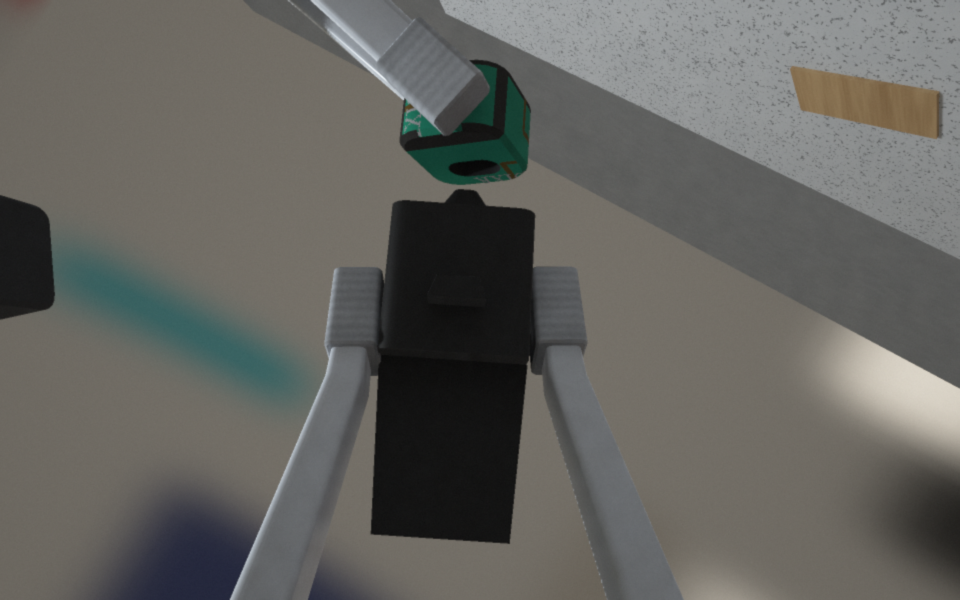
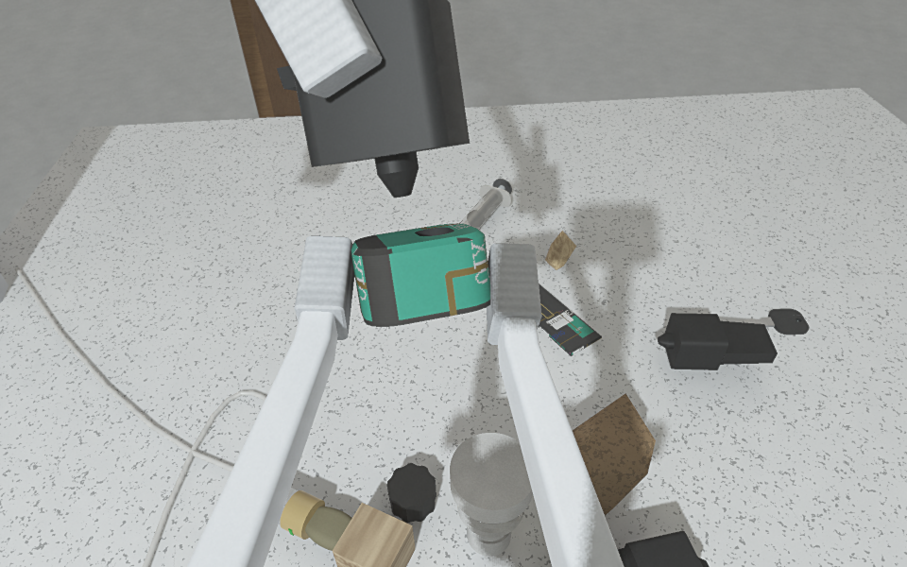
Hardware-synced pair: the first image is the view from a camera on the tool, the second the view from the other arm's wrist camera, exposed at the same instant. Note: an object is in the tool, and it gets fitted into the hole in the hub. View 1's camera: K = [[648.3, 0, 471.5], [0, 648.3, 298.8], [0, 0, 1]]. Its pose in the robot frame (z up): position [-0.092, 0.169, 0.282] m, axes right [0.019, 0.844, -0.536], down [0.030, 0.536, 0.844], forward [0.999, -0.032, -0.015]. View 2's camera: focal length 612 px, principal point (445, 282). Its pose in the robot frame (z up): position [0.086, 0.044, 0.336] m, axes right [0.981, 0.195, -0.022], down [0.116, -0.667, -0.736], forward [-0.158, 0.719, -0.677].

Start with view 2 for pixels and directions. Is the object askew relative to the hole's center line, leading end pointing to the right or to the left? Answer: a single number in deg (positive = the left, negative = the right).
-1
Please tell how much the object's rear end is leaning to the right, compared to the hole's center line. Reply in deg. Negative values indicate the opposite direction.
-1
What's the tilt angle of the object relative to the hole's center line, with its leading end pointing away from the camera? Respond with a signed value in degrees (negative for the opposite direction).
-1
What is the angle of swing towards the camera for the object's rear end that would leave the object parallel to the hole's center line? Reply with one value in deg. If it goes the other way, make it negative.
+1
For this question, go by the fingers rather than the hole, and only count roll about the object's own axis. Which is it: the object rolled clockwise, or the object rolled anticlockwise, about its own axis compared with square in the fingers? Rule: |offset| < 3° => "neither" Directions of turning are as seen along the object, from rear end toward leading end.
neither
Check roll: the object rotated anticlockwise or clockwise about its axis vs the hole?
clockwise
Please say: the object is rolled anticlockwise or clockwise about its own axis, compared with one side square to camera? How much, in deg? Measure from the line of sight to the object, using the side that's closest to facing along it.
clockwise, 17°
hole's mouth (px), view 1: (474, 168)
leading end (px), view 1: (466, 192)
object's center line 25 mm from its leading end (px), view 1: (458, 299)
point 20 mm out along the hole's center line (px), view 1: (467, 248)
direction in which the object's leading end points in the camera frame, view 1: [0.07, -0.96, 0.26]
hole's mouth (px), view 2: (434, 231)
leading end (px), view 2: (402, 196)
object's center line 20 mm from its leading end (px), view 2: (386, 101)
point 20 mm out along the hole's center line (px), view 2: (421, 139)
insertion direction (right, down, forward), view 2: [0.13, 0.97, 0.22]
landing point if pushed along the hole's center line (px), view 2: (408, 235)
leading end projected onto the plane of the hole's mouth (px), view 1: (468, 157)
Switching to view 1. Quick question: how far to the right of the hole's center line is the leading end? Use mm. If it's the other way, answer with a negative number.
-1.4
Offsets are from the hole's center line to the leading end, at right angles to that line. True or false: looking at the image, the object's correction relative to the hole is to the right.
True
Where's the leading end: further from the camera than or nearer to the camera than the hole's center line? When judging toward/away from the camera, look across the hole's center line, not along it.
nearer
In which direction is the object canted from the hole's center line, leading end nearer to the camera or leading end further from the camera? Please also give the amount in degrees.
further, 1°
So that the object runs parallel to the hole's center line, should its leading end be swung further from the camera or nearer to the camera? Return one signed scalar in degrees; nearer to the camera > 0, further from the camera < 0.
+1
